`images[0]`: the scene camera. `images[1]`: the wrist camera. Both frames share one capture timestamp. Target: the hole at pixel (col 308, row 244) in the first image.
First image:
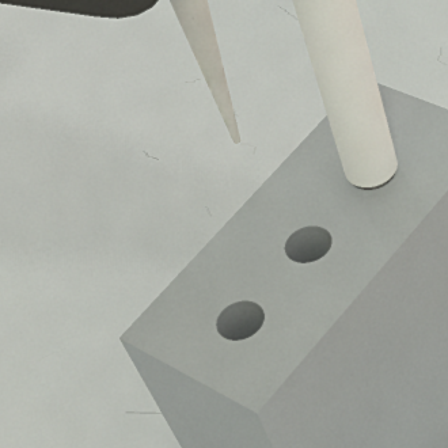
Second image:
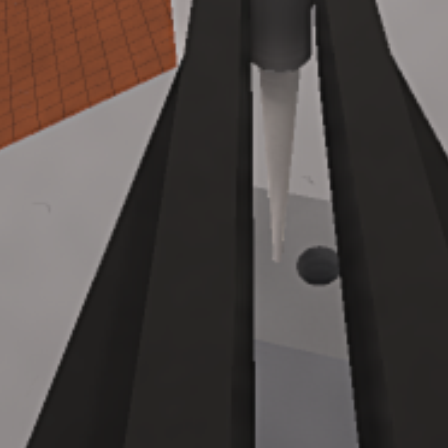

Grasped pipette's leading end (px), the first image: (237, 140)
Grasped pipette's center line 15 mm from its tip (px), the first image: (211, 65)
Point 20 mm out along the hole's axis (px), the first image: (273, 146)
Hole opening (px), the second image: (319, 265)
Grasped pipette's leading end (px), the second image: (277, 259)
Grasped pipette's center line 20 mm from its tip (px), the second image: (279, 142)
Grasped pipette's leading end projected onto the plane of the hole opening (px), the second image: (281, 326)
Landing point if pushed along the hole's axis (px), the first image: (261, 206)
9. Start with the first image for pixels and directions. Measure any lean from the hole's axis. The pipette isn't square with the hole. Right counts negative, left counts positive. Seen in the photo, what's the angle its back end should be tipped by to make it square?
2°
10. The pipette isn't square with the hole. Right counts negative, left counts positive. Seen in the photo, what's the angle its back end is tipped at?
-2°
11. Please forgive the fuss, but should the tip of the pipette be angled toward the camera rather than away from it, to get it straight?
Yes
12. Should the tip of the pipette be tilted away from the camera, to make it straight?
No
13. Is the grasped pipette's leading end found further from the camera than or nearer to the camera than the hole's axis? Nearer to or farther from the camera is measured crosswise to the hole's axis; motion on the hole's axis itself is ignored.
Further
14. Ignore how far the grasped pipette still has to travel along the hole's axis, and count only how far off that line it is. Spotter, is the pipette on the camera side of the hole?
No
